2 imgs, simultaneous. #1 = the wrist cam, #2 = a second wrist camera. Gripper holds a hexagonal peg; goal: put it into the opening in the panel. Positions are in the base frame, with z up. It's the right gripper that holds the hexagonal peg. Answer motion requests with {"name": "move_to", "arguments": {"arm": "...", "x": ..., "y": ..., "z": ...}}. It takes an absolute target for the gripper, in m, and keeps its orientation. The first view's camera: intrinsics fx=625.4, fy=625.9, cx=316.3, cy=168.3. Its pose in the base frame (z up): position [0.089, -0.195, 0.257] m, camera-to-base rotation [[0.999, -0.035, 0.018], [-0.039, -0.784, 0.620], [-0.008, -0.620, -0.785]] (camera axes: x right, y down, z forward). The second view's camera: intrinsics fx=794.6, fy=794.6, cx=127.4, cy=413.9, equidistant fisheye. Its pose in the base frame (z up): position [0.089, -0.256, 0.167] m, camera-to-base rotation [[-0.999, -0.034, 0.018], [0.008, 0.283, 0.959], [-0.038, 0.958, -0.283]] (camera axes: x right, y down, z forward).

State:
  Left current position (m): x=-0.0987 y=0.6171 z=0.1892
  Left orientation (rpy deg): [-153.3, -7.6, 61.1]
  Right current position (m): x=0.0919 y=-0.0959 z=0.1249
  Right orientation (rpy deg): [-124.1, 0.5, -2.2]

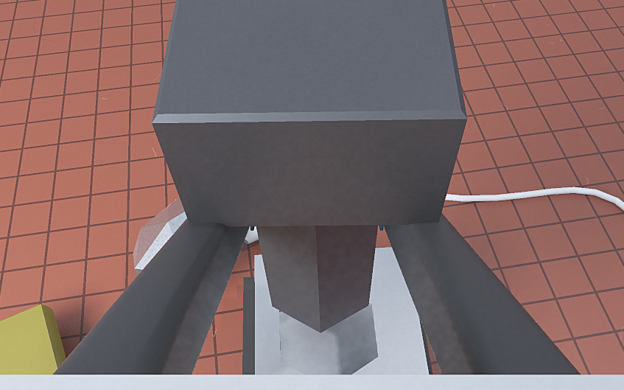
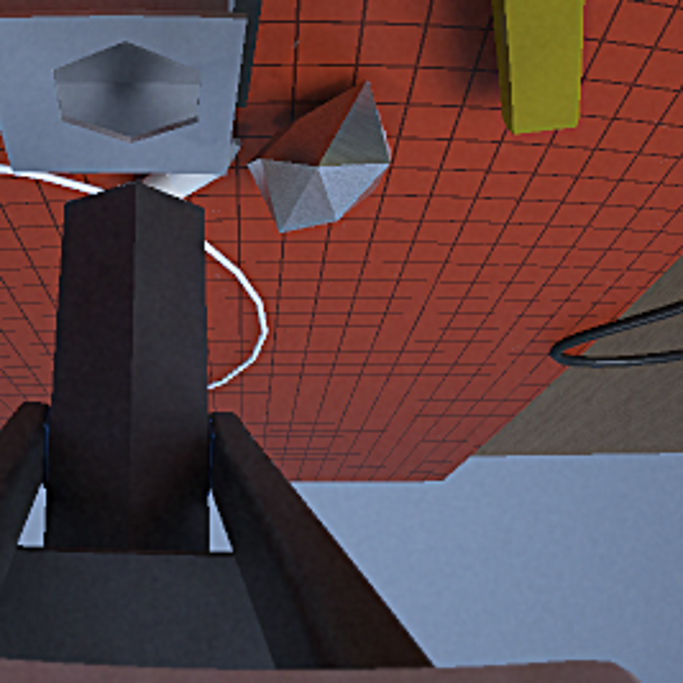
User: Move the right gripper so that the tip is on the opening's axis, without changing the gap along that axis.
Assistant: {"name": "move_to", "arguments": {"arm": "right", "x": 0.0944, "y": -0.0976, "z": 0.1249}}
